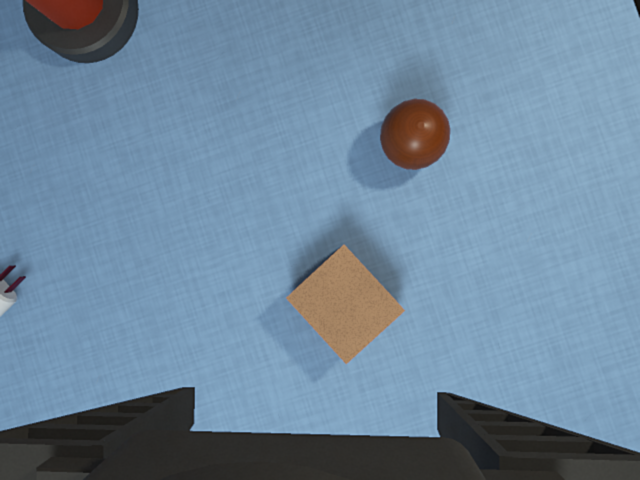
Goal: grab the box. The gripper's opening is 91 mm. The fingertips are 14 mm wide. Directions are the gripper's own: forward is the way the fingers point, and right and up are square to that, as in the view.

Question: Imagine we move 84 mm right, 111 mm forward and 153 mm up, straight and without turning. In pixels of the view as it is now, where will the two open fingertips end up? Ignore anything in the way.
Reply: (386, 101) and (533, 99)

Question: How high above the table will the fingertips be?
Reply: 83 mm

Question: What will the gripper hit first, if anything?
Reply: Nothing

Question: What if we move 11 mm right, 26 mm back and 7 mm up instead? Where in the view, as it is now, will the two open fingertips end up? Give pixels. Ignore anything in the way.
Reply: (199, 414) and (491, 421)

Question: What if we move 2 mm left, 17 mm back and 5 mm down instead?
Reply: (171, 437) and (442, 444)

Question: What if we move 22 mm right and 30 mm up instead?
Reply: (252, 327) and (497, 330)
